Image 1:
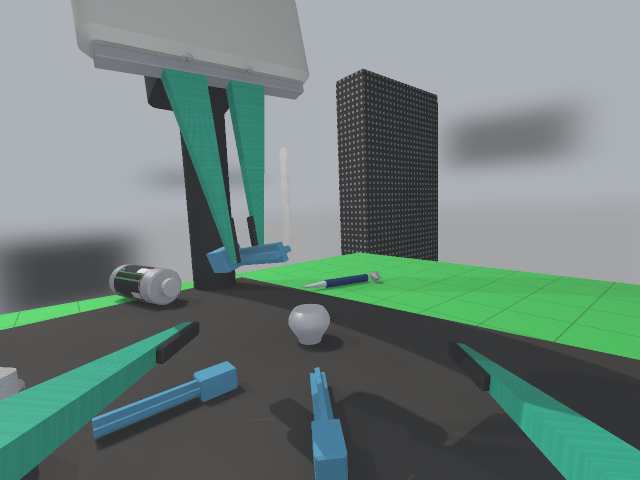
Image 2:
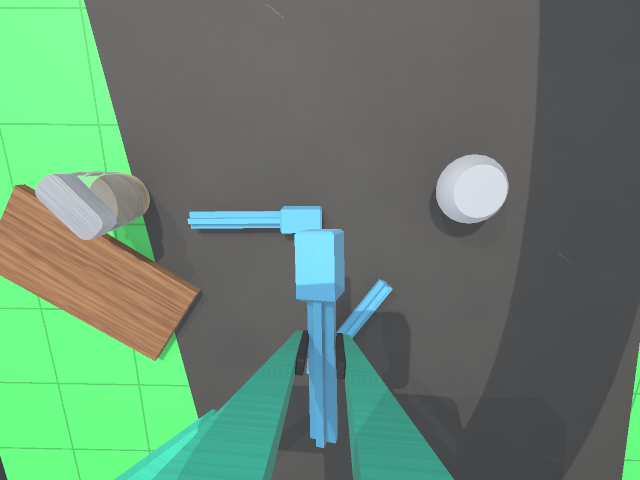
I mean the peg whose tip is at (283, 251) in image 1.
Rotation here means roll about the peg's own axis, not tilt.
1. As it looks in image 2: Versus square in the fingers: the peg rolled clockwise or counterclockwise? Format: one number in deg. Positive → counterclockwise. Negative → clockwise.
-16
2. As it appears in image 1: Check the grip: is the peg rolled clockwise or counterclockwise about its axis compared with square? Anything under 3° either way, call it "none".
counterclockwise
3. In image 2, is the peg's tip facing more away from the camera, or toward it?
away
